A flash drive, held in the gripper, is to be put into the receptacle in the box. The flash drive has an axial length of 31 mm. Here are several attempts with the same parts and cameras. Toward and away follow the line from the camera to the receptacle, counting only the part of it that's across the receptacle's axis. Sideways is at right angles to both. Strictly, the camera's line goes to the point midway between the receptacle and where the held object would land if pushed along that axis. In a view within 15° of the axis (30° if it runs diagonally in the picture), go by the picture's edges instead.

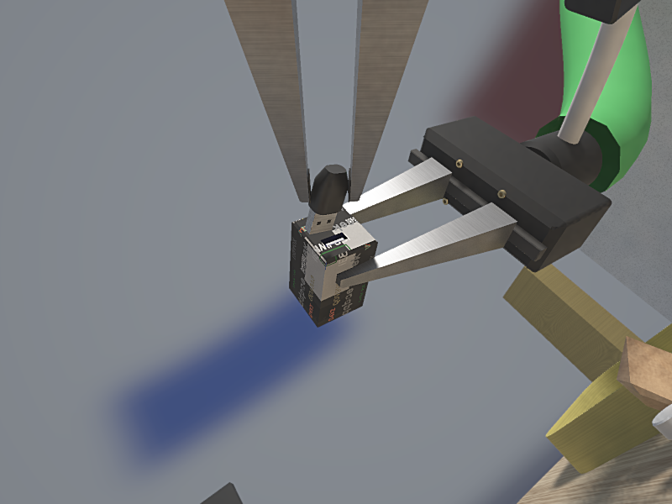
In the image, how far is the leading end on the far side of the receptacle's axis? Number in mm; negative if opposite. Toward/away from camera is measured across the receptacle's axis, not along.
-5.9
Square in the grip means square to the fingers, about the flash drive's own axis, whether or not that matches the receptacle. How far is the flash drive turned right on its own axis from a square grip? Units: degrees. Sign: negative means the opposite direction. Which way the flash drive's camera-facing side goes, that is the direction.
+33
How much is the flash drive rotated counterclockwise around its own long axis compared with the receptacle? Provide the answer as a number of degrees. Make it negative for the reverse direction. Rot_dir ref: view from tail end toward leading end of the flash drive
-1
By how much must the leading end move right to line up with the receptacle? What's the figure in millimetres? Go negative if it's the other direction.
+7.7
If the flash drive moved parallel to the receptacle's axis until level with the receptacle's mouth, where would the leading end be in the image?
(316, 245)

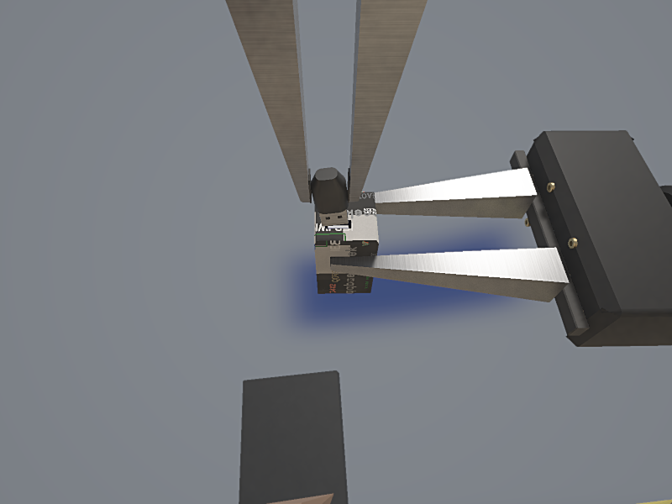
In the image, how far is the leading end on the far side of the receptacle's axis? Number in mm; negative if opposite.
-3.9
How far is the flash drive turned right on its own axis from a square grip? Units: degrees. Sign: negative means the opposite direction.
+2
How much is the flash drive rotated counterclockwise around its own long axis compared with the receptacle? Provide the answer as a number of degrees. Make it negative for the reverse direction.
+2
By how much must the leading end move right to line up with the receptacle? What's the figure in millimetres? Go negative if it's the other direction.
+1.4
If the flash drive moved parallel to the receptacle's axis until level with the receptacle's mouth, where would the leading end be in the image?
(334, 231)

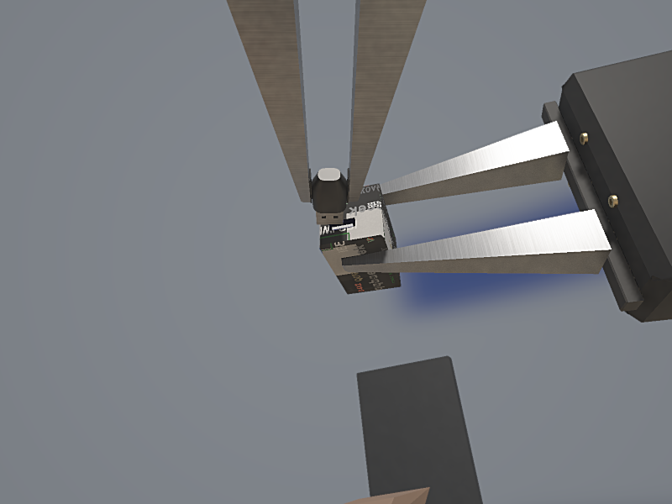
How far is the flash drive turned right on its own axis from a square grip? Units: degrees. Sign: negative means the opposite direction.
0
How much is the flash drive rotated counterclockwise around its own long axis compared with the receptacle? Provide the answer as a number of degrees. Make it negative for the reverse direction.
0
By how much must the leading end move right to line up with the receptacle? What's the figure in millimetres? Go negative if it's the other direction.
+4.2
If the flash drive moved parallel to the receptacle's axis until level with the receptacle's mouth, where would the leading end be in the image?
(332, 226)

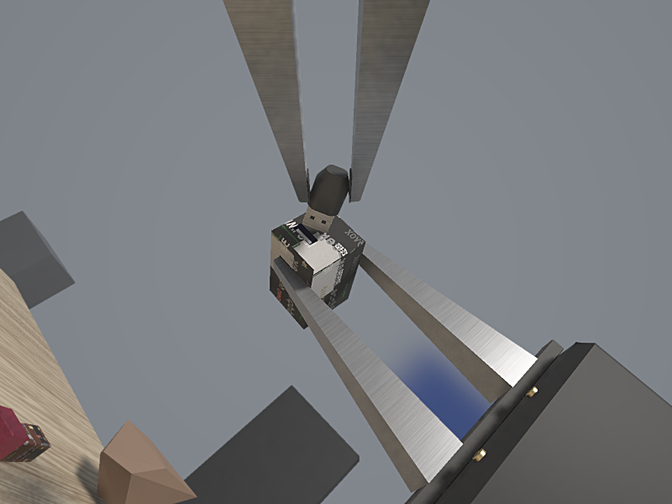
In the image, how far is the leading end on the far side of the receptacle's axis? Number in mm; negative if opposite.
+2.4
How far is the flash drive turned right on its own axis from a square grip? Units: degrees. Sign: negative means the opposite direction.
-13
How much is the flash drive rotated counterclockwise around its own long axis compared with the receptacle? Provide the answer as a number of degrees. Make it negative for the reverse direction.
+36
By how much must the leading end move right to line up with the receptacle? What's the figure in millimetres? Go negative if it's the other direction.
-3.9
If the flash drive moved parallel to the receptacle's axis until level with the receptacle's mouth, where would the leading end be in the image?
(314, 231)

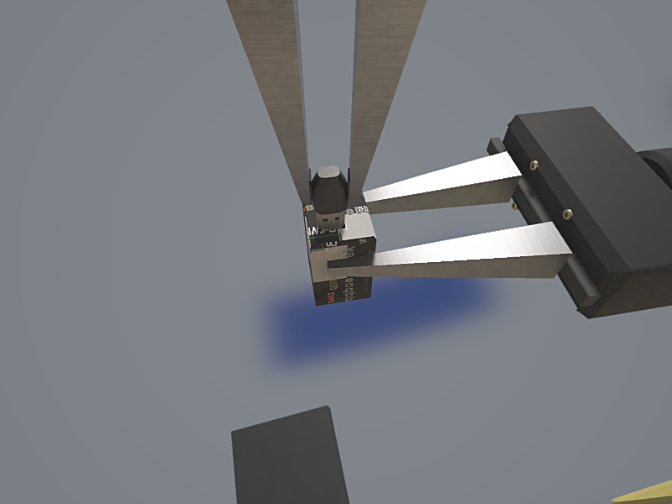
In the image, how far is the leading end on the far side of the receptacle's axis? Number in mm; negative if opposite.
0.0
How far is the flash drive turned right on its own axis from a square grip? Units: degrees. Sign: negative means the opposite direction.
+9
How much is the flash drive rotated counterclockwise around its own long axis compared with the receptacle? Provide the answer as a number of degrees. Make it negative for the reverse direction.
0
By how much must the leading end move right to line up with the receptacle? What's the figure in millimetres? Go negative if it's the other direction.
+0.2
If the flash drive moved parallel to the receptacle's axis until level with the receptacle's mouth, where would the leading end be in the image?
(330, 225)
